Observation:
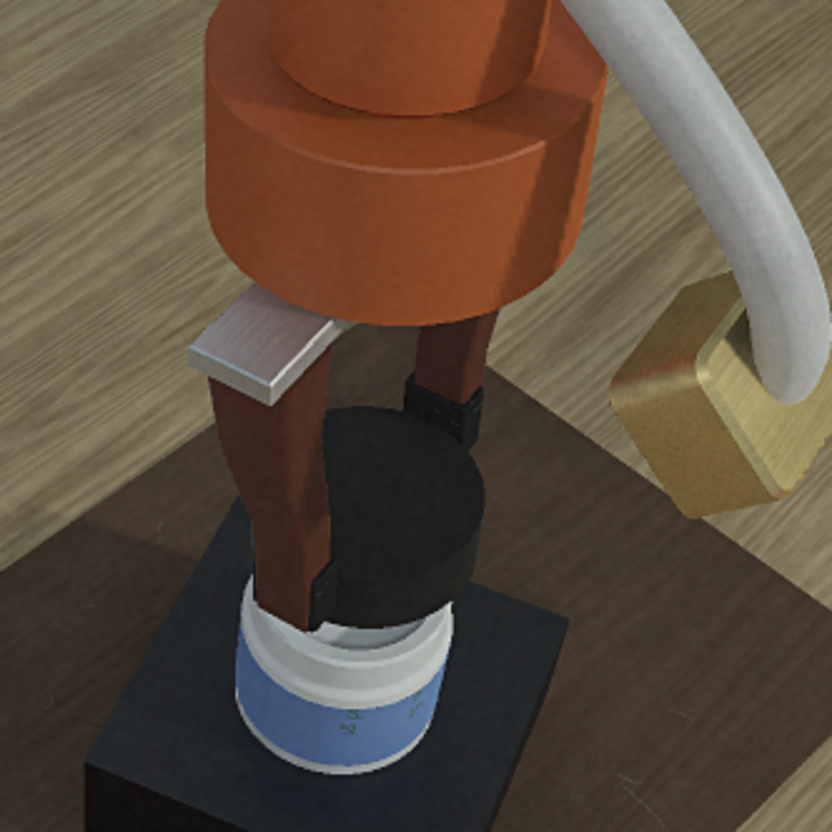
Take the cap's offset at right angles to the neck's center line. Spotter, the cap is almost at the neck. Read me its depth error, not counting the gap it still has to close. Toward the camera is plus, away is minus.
+8.7 mm
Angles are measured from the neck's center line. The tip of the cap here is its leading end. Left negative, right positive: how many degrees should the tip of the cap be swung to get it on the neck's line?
-4°
